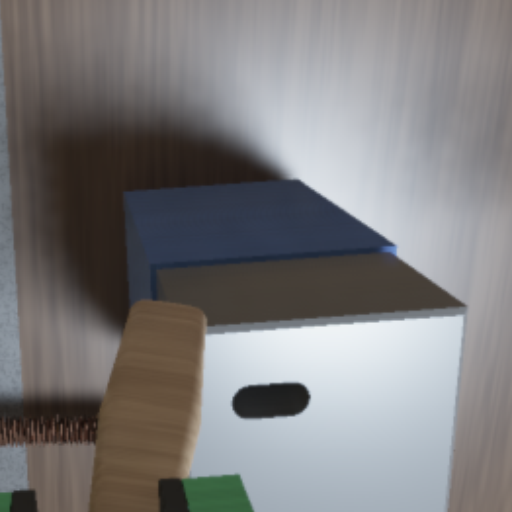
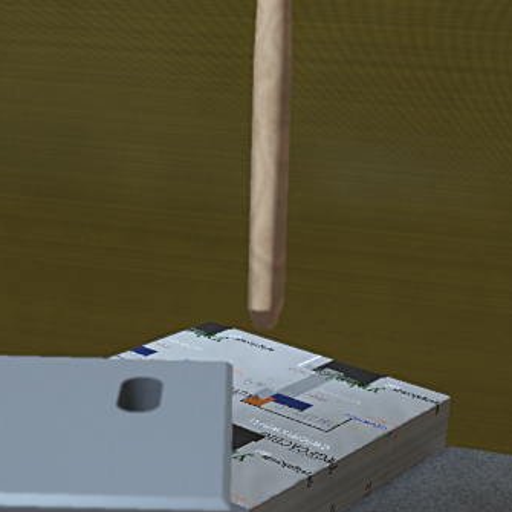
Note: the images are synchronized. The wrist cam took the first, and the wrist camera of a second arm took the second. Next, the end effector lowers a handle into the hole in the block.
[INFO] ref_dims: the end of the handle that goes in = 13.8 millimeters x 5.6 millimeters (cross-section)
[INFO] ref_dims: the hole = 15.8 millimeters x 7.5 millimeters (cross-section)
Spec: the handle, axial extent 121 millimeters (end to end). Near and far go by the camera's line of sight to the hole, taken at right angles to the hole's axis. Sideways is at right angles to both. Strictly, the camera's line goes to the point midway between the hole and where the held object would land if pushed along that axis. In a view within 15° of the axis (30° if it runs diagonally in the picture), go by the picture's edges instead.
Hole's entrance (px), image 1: [271, 400]
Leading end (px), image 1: [168, 311]
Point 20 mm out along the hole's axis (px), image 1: [295, 444]
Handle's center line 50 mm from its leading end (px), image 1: [148, 428]
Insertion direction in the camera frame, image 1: [-0.04, -0.40, 0.92]
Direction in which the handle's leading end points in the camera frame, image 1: [0.12, -0.41, 0.91]
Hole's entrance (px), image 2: [140, 394]
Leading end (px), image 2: [265, 325]
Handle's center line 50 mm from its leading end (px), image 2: [273, 44]
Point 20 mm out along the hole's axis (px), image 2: [138, 283]
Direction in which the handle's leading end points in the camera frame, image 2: [-0.02, 0.96, 0.28]
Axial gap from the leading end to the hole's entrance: 6 mm
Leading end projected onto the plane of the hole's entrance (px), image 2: [264, 355]
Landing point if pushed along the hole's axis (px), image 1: [165, 301]
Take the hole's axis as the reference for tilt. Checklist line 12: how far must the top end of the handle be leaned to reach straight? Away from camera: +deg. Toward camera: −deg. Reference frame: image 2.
-9°
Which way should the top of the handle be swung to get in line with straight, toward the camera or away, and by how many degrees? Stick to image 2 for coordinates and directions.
Toward the camera, 9°
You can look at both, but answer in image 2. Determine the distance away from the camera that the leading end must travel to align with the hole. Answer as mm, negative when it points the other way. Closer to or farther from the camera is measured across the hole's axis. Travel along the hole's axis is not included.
-20
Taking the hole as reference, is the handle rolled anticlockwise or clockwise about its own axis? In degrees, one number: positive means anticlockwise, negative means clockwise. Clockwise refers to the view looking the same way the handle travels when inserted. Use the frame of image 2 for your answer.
-10
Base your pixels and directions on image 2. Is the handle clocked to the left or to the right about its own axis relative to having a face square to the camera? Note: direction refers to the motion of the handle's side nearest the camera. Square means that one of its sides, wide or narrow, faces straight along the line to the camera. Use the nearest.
Left
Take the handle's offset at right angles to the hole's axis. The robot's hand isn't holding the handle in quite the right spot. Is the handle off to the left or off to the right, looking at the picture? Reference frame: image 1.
It's off to the left.
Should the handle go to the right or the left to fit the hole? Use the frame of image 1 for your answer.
It should go to the right.
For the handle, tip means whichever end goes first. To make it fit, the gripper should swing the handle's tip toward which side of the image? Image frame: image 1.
Left
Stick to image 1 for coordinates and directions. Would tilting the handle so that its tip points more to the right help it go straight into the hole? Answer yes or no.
no
